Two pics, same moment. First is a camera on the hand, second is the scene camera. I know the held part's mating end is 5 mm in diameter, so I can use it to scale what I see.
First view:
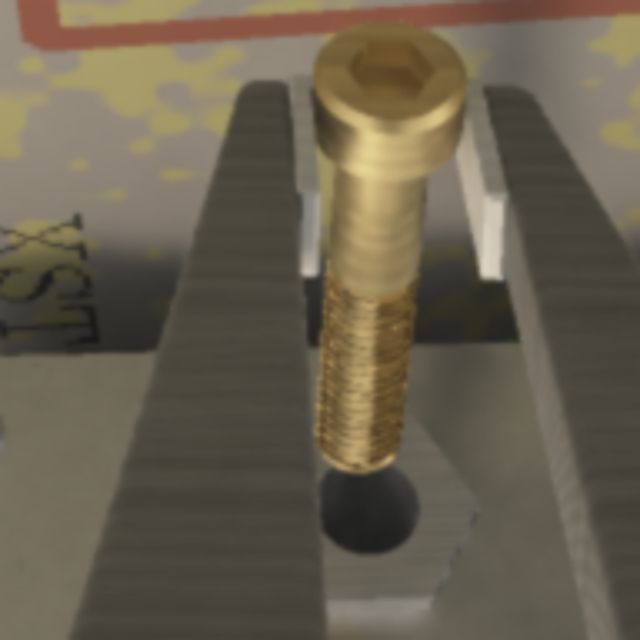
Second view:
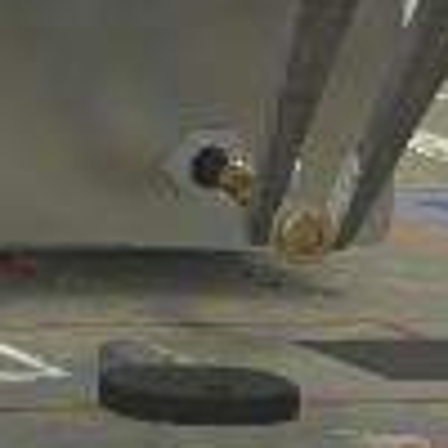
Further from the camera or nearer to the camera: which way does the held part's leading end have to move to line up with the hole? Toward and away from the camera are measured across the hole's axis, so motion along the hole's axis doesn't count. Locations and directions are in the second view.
Nearer

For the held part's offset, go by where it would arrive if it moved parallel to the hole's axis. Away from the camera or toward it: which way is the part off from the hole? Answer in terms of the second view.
away

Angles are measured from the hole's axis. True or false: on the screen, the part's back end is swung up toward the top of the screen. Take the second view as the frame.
False

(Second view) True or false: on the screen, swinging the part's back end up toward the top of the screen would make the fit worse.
False

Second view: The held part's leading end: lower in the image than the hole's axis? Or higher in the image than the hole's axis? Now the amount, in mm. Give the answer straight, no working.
0.0 mm

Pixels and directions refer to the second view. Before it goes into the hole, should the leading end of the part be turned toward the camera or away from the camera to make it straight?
away

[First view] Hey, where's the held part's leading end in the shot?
[357, 439]

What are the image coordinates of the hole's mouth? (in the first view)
[366, 506]

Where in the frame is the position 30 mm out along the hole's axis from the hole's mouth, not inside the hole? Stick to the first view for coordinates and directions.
[406, 236]

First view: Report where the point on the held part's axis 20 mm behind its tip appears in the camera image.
[378, 207]

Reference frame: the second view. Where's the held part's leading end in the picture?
[235, 177]

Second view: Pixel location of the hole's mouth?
[210, 168]

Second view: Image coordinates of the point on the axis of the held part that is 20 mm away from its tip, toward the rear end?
[283, 217]

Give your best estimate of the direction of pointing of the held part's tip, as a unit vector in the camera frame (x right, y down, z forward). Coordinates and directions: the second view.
[-0.21, -0.36, 0.91]

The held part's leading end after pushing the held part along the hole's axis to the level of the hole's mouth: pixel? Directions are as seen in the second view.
[217, 170]

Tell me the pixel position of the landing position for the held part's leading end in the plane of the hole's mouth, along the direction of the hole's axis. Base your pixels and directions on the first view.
[349, 500]

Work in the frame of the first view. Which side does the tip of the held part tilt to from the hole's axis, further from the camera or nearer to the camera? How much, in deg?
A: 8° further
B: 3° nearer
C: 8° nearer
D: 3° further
C

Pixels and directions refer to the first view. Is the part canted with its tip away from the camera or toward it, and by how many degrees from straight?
Tip toward the camera, 8°
